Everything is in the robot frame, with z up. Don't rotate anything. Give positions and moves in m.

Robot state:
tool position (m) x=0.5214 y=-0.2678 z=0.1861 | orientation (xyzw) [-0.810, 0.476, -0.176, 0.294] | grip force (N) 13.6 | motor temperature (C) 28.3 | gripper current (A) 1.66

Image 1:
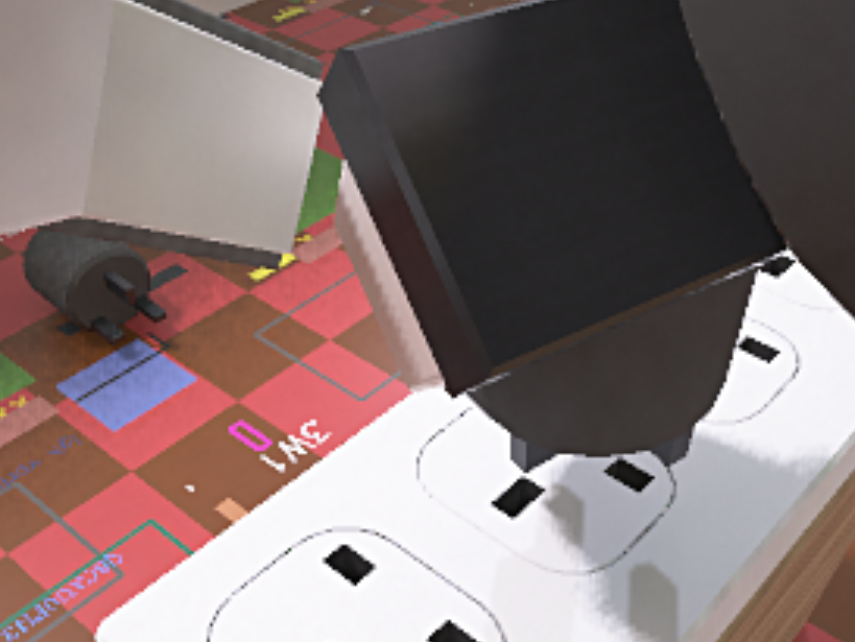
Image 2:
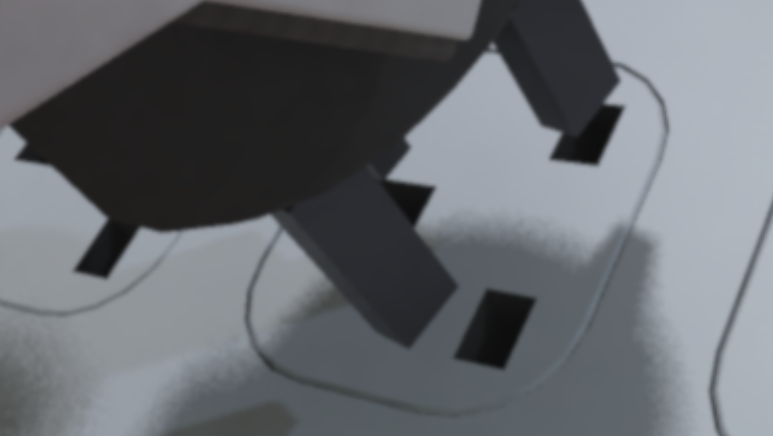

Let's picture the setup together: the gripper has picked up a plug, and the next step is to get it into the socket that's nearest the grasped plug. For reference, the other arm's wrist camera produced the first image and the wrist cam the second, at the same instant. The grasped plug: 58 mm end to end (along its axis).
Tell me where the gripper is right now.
x=0.5214 y=-0.2678 z=0.1861
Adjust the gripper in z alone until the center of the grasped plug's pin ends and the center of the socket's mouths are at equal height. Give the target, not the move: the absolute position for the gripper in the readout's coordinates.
x=0.5214 y=-0.2678 z=0.1770
